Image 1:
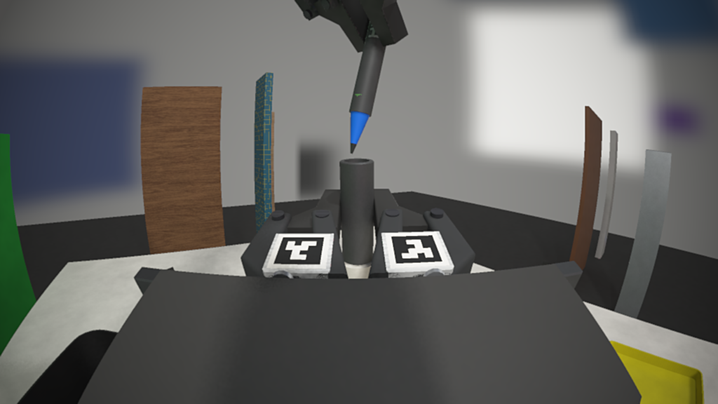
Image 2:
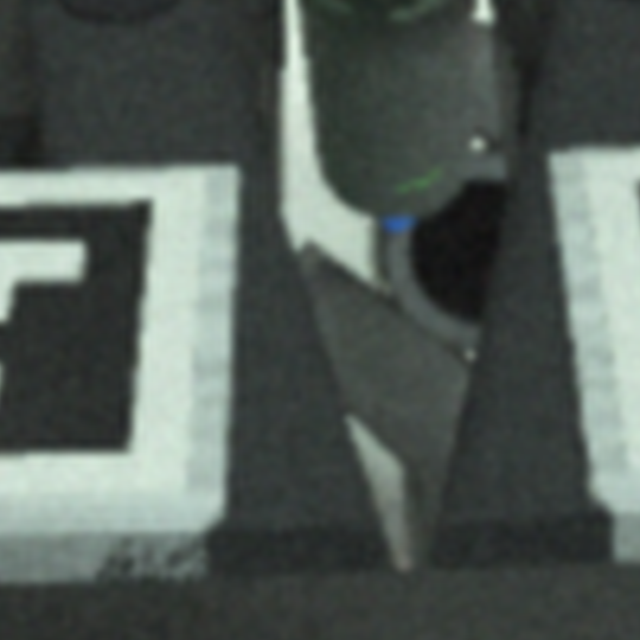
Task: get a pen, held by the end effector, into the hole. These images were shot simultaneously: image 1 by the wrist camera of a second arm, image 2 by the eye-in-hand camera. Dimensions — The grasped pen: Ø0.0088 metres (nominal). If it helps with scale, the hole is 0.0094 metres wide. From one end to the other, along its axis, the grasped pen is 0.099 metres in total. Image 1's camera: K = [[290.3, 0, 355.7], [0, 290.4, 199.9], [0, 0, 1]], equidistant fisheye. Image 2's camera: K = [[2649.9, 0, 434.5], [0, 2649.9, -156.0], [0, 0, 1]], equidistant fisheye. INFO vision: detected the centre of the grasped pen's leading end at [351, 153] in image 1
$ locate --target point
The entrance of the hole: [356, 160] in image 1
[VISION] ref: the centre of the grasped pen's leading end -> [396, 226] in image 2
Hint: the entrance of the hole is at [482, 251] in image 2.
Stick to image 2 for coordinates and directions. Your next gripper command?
Swing the pen's tail end 16.3° down in the image, pivoting on its leading end. Move the pen 5.4 mm right and 1.5 mm down in the image. Then push it straight in.
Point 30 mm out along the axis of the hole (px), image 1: [355, 78]
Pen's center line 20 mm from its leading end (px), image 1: [362, 103]
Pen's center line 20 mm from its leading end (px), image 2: [392, 123]
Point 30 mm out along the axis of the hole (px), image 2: [499, 255]
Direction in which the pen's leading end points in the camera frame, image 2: [0.00, 0.42, 0.91]
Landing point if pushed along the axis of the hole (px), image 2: [396, 226]
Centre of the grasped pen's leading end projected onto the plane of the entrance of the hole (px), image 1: [351, 158]
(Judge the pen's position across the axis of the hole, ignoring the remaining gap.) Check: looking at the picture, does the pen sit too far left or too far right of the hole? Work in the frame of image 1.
Too far left
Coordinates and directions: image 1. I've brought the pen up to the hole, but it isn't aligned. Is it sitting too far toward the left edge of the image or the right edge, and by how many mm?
The left edge, 1.9 mm
